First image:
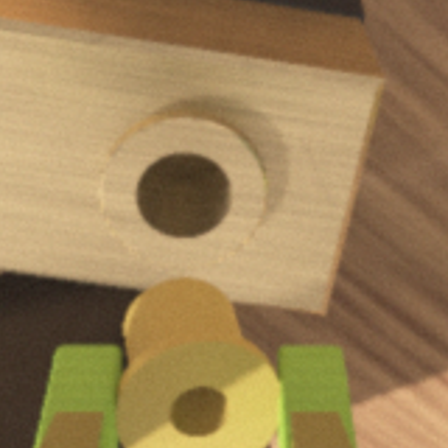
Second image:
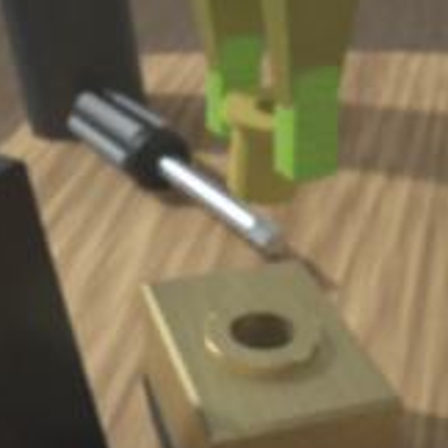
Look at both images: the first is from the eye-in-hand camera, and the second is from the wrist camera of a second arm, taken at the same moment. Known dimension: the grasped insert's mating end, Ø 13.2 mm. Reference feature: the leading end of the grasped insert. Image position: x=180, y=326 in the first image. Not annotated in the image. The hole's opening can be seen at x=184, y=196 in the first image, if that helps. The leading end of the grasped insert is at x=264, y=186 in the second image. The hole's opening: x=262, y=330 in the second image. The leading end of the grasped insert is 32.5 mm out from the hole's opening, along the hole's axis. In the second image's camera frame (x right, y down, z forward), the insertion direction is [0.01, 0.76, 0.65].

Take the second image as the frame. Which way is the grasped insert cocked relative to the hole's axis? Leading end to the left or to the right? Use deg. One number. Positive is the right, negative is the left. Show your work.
Leading end at x=264, y=186
10 mm back along its center line: x=269, y=140
If it were straight, that would be at x=265, y=137
The difference has a component of 3.8 px to the right
At about 5.6 px/mm, that's 3.8 / 5.6 = 0.7 mm
Its tail end leans asin(0.7 / 10) = 4° that way, so its leading end points to the left
So: -4
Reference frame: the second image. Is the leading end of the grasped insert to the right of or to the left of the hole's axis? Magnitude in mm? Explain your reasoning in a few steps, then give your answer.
Leading end at x=264, y=186, hole at x=262, y=330
Gap along the axis ≈ 32.5 mm
Pushed straight in, it lands at x=258, y=328
Its miss has a component of 3.5 px to the left
Scale that way ≈ 4.85 px/mm
Offset = 3.5 / 4.85 = 0.7 mm
So: 0.7 mm left
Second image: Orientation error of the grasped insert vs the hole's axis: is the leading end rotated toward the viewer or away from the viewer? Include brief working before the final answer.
Leading end at x=264, y=186
10 mm back along its center line: x=269, y=140
If it were straight, that would be at x=265, y=137
The difference has a component of 2.0 px toward the viewer
At about 2.06 px/mm, that's 2.0 / 2.06 = 1.0 mm
Its tail end leans asin(1.0 / 10) = 6° that way, so its leading end points away from the viewer
So: Away
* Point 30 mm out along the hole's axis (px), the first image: x=186, y=311
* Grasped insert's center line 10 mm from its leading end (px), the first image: x=191, y=375
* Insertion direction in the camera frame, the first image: [-0.04, -0.40, 0.92]
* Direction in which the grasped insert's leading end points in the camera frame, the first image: [-0.16, -0.39, 0.91]
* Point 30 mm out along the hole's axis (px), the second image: x=267, y=200
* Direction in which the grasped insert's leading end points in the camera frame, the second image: [-0.05, 0.69, 0.72]
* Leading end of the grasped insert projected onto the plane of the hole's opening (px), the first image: x=178, y=198
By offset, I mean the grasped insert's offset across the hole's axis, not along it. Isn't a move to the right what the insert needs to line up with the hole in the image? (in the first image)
Yes
